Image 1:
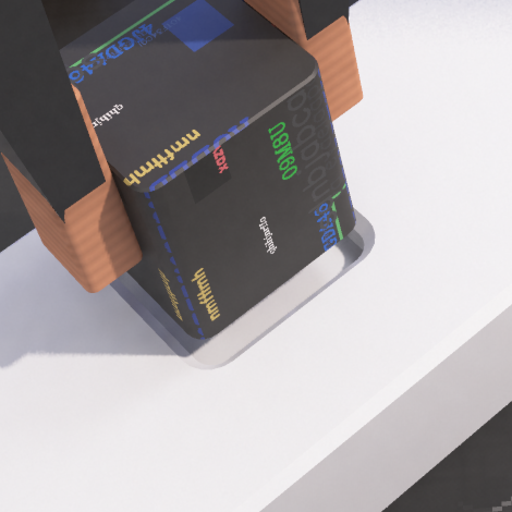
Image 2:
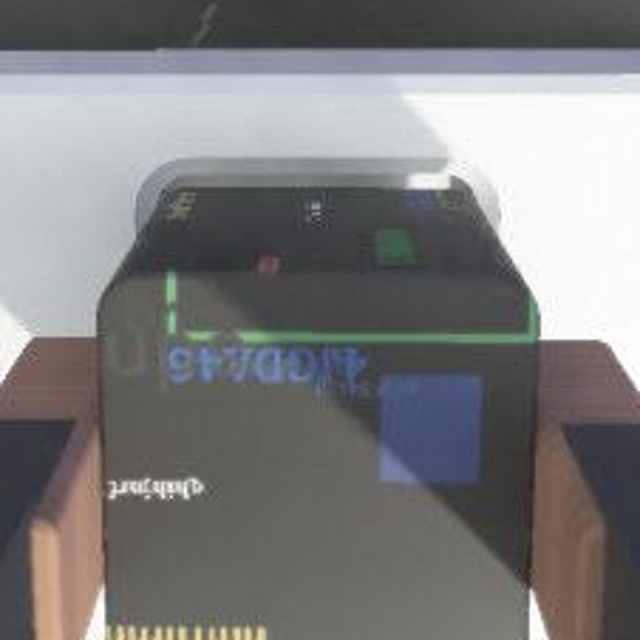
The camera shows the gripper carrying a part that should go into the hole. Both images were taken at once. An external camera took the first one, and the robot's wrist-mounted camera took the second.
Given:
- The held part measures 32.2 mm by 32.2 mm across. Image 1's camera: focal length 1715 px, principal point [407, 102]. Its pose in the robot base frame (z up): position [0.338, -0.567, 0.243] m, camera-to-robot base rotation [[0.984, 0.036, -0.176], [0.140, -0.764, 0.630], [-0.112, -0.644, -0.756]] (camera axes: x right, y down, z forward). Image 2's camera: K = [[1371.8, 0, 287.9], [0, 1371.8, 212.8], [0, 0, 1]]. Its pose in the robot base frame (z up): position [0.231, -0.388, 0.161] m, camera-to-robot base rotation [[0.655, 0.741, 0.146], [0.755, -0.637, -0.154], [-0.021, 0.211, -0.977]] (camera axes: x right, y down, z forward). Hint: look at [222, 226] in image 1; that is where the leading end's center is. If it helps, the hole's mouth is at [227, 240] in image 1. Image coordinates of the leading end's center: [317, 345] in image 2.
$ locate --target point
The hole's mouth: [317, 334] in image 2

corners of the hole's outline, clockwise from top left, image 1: [86, 242], [246, 127], [372, 239], [206, 367]
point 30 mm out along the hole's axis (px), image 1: [188, 120]
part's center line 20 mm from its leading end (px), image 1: [194, 145]
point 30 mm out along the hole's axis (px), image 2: [316, 444]
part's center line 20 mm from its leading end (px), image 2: [317, 412]
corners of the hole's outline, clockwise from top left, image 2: [153, 177], [481, 177], [473, 485], [161, 483]
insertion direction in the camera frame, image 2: [0.02, -0.21, 0.98]
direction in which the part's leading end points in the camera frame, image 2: [0.02, -0.19, 0.98]
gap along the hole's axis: 4 mm
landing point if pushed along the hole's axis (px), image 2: [317, 333]
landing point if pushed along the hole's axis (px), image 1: [227, 240]
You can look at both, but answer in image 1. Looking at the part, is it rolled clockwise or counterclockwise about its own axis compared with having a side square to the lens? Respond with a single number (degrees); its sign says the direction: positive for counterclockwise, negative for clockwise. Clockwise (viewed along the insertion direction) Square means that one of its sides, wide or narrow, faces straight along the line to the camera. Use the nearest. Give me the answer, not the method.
21.9
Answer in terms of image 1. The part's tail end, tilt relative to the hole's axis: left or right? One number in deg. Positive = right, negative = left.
-0.5
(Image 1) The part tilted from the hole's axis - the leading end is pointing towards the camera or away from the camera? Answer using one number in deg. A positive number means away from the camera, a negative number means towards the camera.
-1.1
